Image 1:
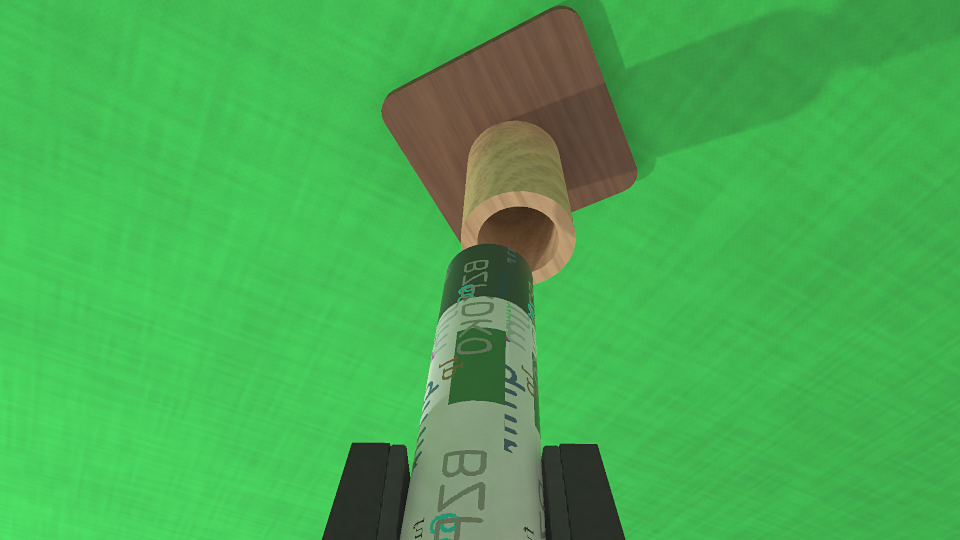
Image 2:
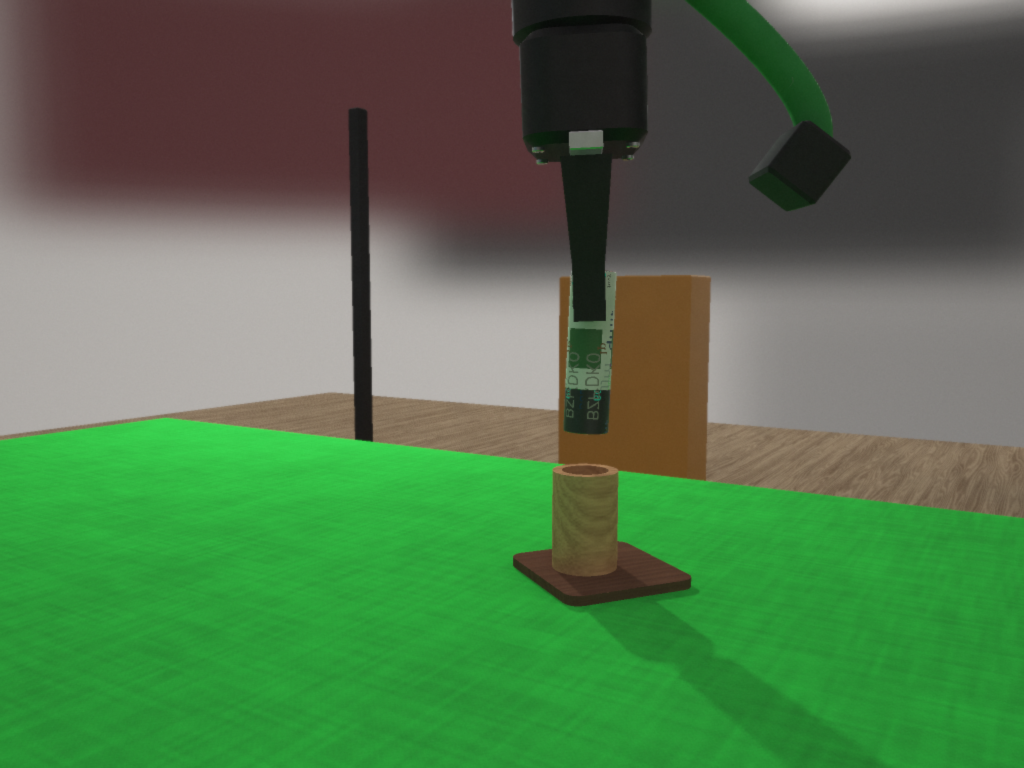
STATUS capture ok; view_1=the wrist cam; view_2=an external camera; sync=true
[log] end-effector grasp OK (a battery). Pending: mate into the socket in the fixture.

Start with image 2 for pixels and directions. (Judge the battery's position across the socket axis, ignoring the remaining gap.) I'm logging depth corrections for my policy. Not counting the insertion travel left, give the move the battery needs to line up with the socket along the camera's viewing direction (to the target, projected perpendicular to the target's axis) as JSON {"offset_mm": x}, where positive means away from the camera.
{"offset_mm": -6.5}
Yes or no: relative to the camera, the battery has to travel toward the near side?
Yes
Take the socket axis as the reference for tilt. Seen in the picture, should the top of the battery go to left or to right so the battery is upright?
left
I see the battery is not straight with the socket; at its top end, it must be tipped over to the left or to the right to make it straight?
It must be tipped to the left.
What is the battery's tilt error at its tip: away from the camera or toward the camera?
The tip is off by 2° toward the camera.
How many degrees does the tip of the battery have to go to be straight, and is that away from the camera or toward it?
2°, away from the camera
